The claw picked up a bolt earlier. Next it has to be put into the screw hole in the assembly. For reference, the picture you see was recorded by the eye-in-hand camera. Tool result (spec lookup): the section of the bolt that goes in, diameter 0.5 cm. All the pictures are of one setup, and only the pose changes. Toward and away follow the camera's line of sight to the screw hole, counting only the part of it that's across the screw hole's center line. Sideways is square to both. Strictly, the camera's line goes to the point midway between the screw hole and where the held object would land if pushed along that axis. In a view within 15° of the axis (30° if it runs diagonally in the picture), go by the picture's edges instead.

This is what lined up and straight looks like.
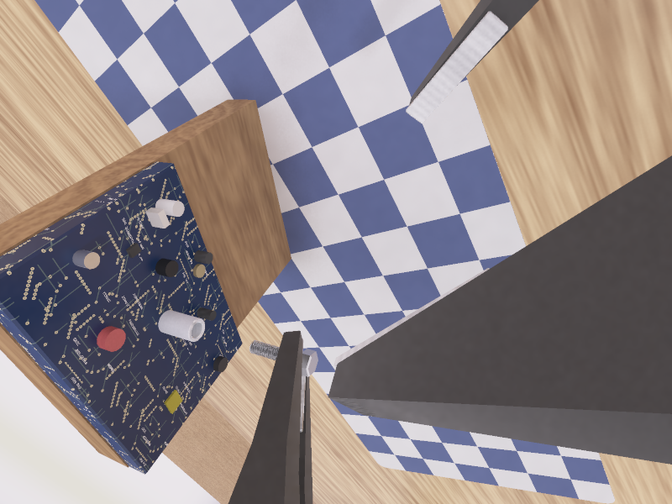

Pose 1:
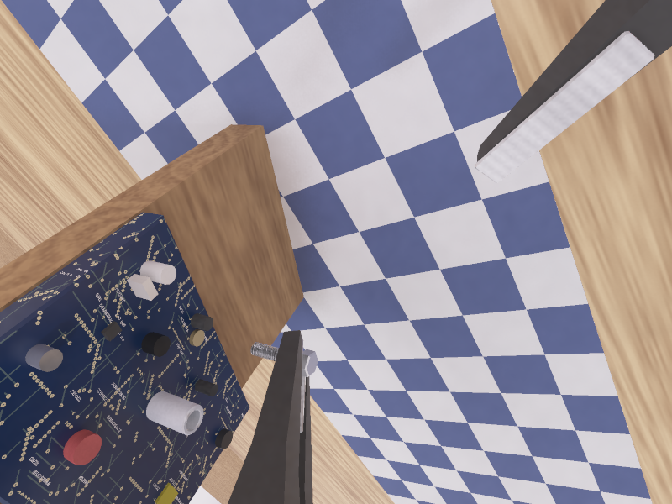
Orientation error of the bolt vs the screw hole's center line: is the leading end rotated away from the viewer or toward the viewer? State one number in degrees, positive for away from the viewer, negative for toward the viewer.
3.2

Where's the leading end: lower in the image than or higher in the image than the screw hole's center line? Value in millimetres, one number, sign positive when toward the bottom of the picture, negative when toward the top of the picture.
-27.9

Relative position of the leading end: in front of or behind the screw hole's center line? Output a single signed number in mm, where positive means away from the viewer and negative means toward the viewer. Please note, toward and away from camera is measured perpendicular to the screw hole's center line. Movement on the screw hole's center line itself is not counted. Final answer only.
14.6
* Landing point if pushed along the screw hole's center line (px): (249,346)
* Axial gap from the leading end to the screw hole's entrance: 2.4 mm

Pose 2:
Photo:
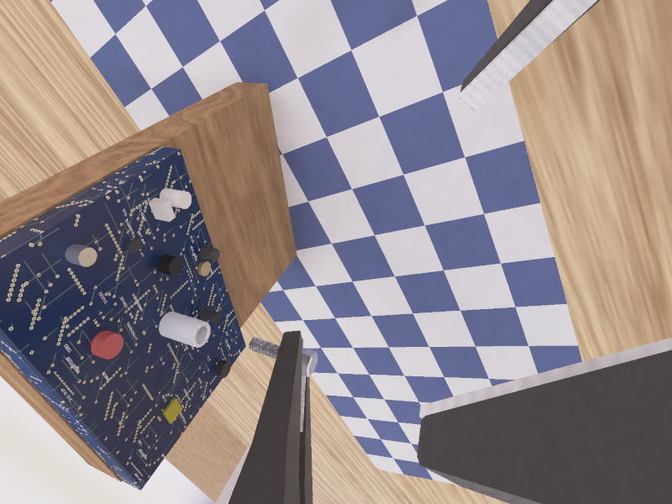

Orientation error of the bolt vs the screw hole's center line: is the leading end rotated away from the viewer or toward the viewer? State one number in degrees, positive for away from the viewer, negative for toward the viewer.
-2.2

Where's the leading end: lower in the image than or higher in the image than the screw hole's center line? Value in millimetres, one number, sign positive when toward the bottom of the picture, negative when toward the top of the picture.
-2.5

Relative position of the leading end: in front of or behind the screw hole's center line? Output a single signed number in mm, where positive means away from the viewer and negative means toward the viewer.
9.5
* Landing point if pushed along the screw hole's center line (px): (219,332)
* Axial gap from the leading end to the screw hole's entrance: 14.6 mm

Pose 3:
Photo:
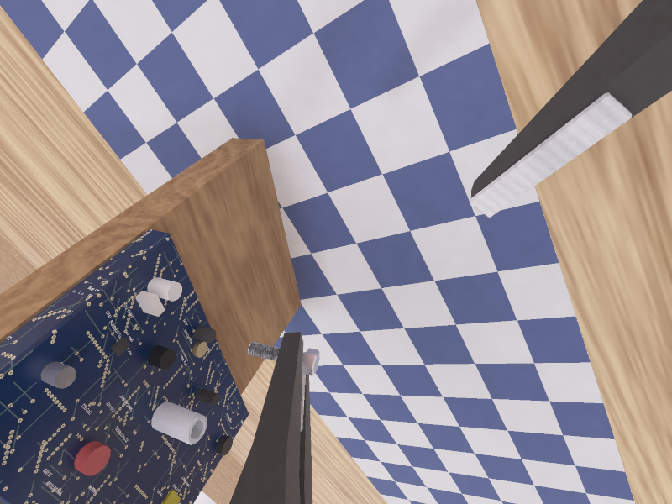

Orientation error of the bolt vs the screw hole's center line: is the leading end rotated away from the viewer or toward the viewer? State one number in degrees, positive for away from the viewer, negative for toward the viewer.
-10.0

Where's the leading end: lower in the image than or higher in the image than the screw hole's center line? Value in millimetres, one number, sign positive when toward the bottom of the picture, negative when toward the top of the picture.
-30.2

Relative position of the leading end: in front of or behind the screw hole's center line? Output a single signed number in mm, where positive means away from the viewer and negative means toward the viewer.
2.9
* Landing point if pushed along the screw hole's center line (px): (238,344)
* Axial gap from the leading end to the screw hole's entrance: 5.2 mm

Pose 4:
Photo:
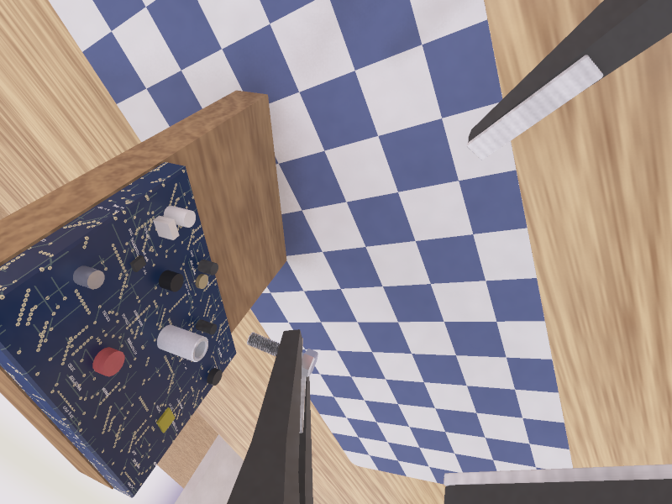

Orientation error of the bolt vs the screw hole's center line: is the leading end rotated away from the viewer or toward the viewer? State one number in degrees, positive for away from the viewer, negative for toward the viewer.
-8.1

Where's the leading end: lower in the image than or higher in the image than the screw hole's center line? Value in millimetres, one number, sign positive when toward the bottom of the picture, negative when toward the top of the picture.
-9.4

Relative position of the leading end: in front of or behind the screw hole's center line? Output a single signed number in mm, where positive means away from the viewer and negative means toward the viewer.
0.6
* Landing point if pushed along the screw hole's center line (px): (212,325)
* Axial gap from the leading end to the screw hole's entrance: 16.2 mm
